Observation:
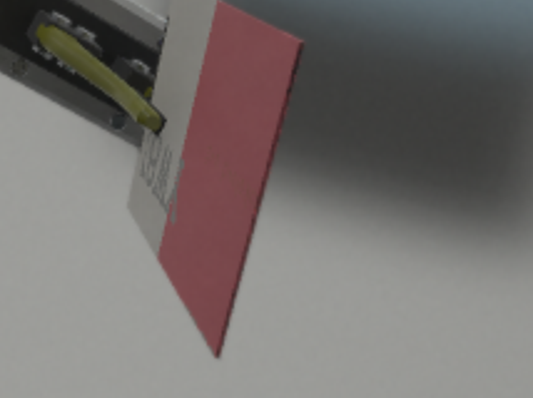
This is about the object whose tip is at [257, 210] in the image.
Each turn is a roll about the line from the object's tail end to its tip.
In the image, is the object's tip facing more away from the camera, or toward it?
toward
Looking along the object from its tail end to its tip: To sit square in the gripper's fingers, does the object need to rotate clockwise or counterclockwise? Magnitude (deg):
counterclockwise, 20 degrees
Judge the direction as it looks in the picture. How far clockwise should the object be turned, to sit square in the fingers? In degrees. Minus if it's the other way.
20
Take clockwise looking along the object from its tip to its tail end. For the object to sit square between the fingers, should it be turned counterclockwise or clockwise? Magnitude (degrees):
clockwise, 20 degrees
